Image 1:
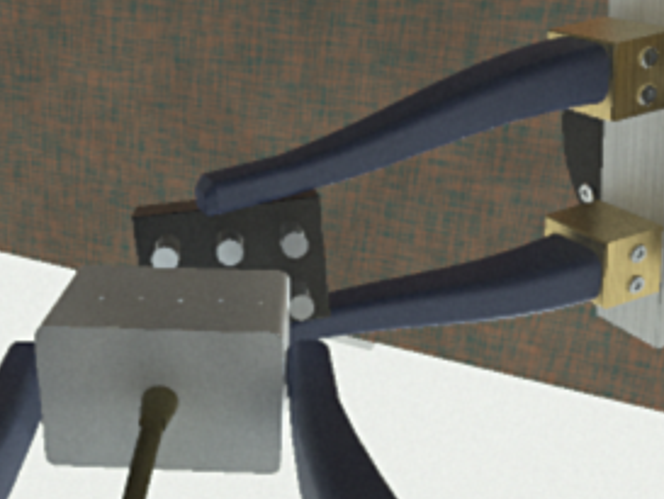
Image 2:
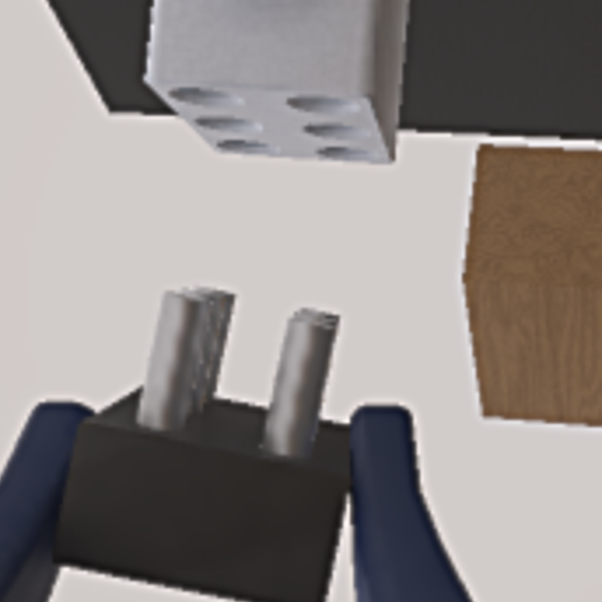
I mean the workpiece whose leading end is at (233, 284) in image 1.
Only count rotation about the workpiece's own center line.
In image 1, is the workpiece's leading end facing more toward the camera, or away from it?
Toward

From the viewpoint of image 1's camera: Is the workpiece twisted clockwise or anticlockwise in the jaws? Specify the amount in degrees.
1° clockwise
